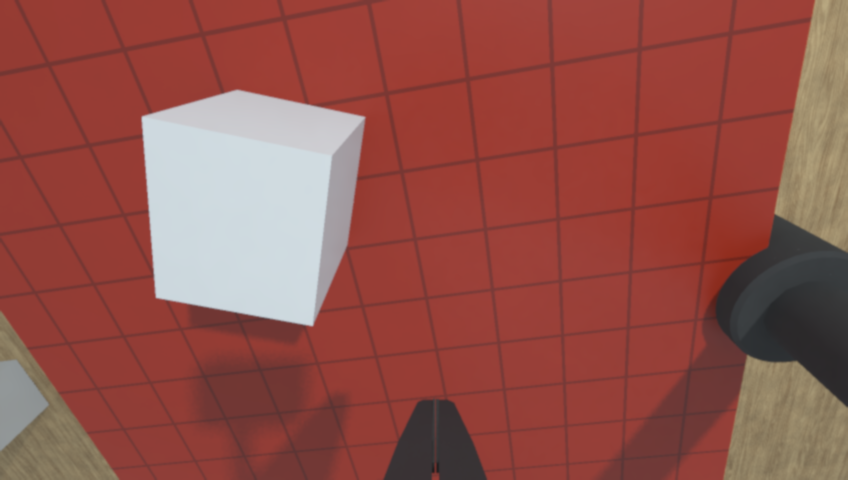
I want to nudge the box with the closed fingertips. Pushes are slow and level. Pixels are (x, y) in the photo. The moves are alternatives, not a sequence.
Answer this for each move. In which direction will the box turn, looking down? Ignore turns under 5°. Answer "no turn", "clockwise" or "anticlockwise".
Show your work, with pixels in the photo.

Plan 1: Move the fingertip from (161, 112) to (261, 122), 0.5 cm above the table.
Center of mass: (271, 197)
Looking along the push, its line passes 3.1 cm left of the center of mass.
Pushing on the left turns it clockwise.
Answer: clockwise

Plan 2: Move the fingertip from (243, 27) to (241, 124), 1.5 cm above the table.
Center of mass: (271, 197)
Looking along the push, its line passes 3.0 cm right of the center of mass.
Pushing on the right turns it counterclockwise.
Answer: anticlockwise

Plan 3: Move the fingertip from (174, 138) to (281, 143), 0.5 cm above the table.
Center of mass: (271, 197)
Looking along the push, its line passes 2.0 cm left of the center of mass.
Pushing on the left turns it clockwise.
Answer: clockwise

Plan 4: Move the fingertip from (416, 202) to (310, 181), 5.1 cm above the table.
Center of mass: (271, 197)
Looking along the push, its line passes 1.6 cm right of the center of mass.
Pushing on the right turns it counterclockwise.
Answer: anticlockwise

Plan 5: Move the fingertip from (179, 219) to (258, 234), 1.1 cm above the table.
Center of mass: (271, 197)
Looking along the push, its line passes 4.3 cm right of the center of mass.
Pushing on the right turns it counterclockwise.
Answer: anticlockwise
